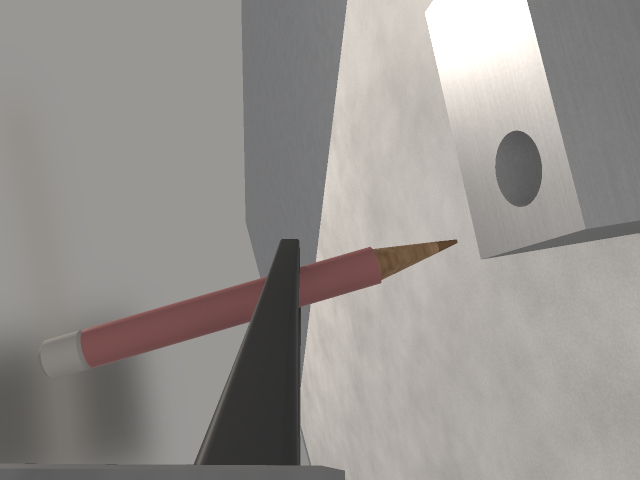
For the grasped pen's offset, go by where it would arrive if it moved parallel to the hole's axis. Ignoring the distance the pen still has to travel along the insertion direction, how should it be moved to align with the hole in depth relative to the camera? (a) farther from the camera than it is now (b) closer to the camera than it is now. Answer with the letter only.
b

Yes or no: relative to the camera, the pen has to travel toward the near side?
Yes

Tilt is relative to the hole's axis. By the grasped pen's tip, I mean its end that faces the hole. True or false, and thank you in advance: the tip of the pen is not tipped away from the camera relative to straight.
True

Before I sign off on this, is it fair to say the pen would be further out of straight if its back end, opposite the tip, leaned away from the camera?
Yes

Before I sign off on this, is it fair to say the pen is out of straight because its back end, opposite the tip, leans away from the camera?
Yes

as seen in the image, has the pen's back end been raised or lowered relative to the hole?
it's been lowered.

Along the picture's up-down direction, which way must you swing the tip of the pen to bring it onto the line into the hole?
Downward

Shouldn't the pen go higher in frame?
Yes
